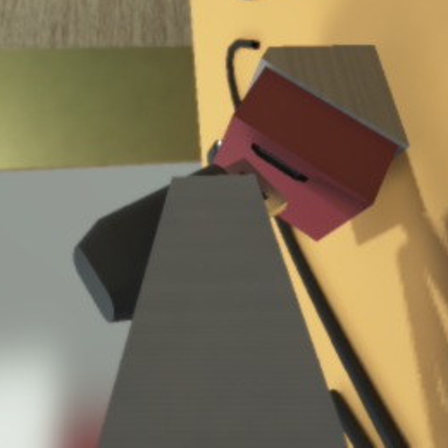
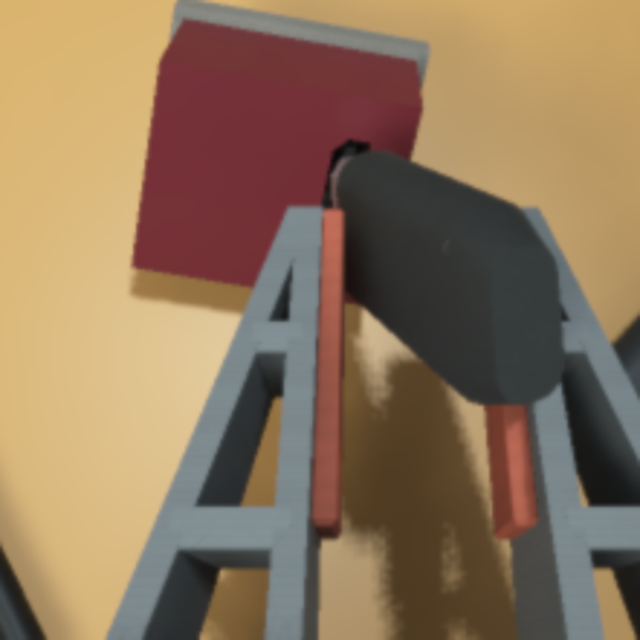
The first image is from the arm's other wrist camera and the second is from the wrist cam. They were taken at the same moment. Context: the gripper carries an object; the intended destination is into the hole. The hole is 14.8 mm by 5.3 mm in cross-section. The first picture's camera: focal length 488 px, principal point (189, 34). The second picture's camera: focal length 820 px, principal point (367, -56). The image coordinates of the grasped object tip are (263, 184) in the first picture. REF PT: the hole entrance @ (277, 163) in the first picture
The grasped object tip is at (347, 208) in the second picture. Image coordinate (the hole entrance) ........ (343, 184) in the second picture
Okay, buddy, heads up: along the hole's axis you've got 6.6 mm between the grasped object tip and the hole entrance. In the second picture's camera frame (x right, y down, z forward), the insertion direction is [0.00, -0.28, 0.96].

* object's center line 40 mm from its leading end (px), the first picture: (111, 272)
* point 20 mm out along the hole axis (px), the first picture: (235, 238)
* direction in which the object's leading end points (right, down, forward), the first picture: [0.76, -0.20, 0.62]
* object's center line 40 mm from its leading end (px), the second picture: (504, 309)
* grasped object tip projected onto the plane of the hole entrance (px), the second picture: (348, 181)
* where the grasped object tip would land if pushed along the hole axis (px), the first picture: (276, 161)
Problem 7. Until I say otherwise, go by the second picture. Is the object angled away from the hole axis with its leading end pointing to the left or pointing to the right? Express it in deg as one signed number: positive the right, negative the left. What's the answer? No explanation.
-22
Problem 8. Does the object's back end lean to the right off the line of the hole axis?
yes
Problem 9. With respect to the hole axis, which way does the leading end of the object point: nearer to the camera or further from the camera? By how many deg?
further, 21 deg
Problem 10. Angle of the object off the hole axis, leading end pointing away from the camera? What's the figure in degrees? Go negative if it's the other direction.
21
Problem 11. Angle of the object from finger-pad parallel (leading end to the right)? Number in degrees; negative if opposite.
-23
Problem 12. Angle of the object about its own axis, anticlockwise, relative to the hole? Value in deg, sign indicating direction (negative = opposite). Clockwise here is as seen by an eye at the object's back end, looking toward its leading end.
11
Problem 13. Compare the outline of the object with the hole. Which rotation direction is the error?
Counterclockwise
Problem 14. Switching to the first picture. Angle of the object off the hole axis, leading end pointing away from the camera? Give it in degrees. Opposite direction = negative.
21
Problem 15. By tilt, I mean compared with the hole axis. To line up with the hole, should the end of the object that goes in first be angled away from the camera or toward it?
toward
